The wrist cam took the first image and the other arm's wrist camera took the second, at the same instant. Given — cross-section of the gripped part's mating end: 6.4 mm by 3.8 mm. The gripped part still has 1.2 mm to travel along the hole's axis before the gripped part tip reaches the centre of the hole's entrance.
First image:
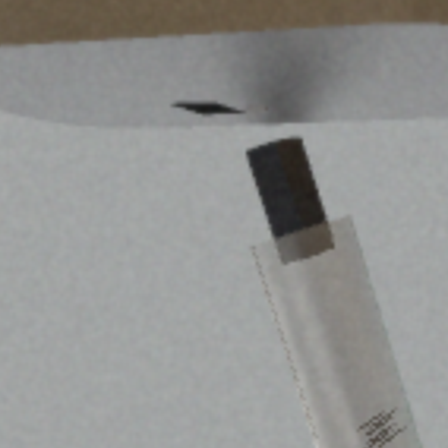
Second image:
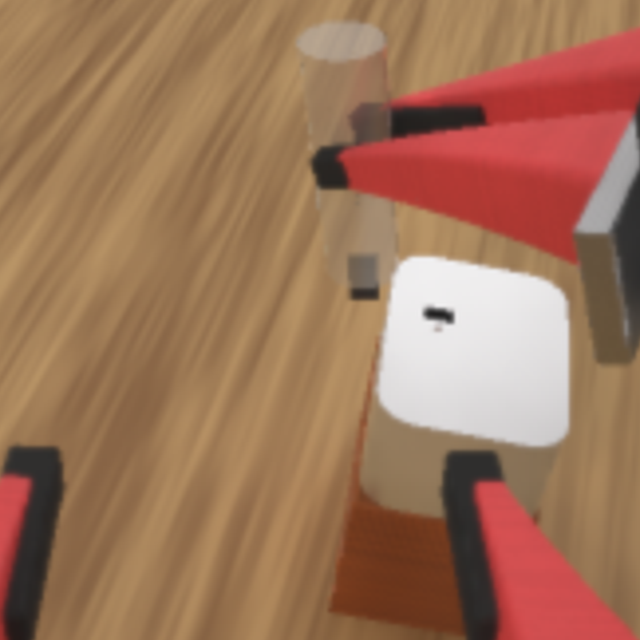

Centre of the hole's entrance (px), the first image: (207, 108)
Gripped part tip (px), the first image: (273, 143)
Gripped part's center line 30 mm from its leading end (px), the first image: (355, 402)
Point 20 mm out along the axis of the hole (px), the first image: (212, 321)
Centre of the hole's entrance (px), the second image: (439, 314)
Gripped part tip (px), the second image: (364, 294)
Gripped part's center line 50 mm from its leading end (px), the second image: (351, 149)
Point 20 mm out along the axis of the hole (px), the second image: (455, 247)
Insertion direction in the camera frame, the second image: [-0.08, 0.67, 0.74]
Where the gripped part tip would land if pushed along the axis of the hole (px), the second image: (364, 298)
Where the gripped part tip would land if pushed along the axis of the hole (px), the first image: (273, 132)

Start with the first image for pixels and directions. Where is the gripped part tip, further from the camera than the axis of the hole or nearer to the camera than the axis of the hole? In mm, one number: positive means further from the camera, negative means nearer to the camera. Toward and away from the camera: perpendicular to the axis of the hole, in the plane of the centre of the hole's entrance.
16.4

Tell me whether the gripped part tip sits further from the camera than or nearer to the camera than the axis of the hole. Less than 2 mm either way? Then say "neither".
Further

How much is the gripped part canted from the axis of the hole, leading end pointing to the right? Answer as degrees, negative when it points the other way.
-18

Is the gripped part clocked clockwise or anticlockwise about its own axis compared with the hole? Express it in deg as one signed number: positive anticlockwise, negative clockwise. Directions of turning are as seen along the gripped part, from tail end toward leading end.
5

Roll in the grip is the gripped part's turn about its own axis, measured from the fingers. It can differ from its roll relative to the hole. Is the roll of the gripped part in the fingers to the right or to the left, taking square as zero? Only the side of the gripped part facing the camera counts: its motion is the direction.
Left

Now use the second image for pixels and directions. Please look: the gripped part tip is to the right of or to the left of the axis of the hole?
Left

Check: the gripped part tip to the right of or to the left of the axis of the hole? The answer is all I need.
Left
